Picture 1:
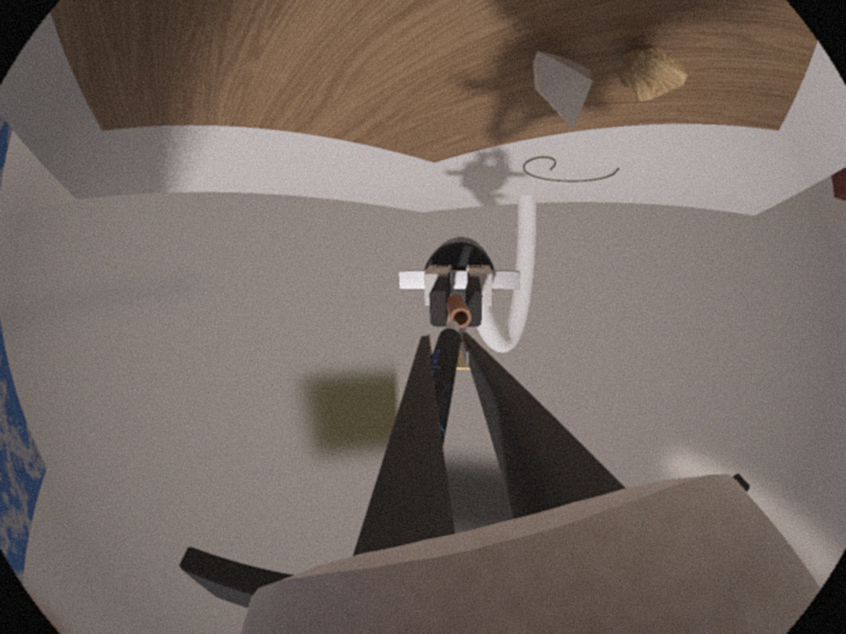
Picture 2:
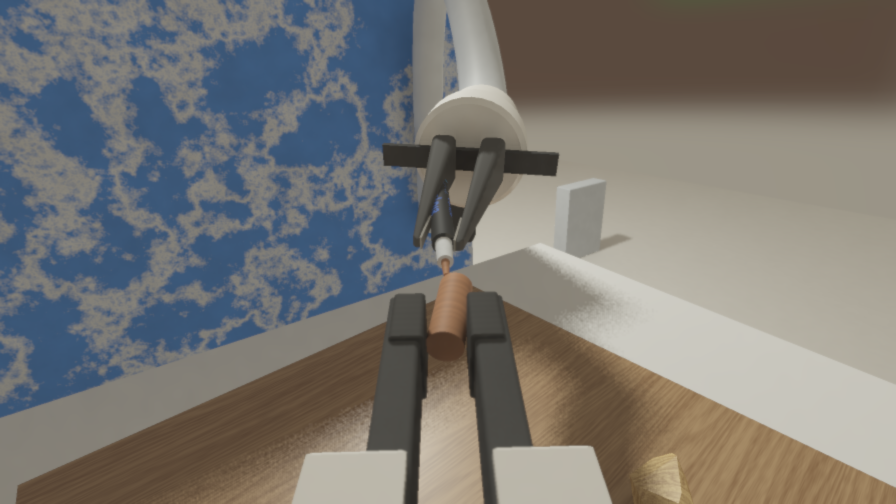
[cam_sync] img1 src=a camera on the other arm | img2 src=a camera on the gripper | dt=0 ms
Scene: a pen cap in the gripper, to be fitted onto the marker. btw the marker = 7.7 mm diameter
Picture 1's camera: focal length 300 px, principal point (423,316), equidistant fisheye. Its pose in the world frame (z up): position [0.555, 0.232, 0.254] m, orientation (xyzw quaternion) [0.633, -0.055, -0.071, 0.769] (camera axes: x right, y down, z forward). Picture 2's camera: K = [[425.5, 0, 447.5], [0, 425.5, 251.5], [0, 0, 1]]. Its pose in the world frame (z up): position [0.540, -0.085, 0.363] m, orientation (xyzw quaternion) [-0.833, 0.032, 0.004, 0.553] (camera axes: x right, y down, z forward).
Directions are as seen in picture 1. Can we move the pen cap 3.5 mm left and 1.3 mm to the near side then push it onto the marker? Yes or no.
No. Swing the pen cap's back end 9.9 deg right and 2.6 deg to the near side, pivoting on its leading end. Then make that move, and push it straight on.

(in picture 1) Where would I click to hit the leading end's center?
(460,318)

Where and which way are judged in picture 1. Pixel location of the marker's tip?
(454,320)

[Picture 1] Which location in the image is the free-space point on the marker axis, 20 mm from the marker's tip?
(456,309)

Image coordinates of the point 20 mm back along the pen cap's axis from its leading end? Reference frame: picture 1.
(457,308)

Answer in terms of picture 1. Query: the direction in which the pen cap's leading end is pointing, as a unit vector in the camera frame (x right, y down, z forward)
[0.00, 0.31, -0.95]

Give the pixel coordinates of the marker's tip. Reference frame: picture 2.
(446,275)

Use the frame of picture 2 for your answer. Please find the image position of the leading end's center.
(456,286)

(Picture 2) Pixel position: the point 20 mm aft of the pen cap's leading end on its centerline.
(449,319)

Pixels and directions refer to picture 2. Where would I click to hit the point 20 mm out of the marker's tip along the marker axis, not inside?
(449,306)

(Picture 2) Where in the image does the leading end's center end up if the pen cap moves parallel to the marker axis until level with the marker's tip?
(454,270)

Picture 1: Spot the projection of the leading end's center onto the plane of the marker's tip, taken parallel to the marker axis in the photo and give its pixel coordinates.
(459,324)

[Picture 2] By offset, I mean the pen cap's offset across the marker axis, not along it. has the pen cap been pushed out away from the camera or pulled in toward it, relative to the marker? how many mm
pulled in toward the camera, 1.7 mm
